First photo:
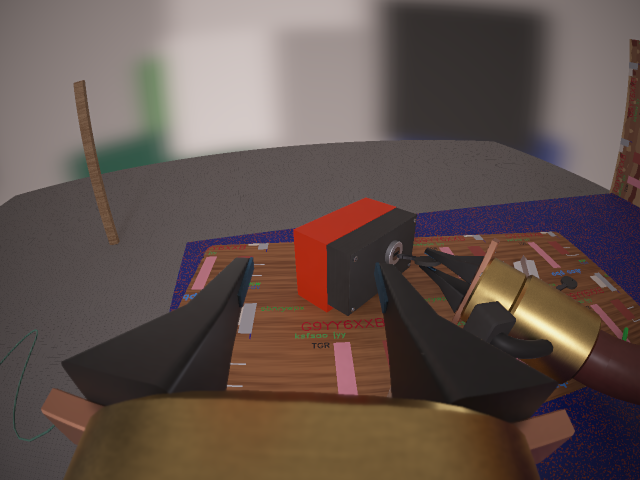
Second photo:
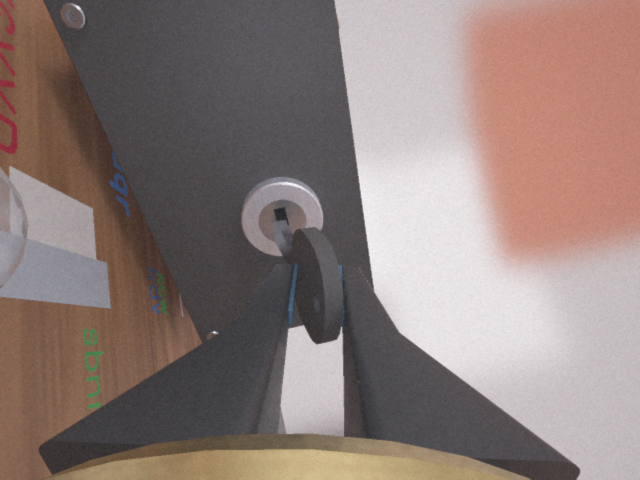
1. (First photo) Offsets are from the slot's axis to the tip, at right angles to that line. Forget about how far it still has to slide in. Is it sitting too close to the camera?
No

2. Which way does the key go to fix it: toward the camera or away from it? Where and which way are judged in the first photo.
Toward the camera, 1.2 mm.

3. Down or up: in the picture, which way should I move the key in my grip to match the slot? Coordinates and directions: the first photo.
up

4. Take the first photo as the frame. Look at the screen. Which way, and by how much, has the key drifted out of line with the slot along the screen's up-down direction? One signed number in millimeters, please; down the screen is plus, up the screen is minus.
+1.3 mm

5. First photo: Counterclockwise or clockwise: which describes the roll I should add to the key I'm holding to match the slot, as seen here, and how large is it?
Counterclockwise, 13°.

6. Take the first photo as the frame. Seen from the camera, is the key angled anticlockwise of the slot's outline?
No

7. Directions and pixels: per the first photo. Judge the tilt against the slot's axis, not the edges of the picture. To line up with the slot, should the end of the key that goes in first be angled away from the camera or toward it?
toward

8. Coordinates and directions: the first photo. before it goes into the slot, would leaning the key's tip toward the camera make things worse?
no

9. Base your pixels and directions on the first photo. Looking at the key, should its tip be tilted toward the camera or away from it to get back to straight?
toward

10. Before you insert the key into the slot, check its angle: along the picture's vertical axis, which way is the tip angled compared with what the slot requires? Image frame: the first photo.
Down

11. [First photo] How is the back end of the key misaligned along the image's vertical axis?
Tilted up
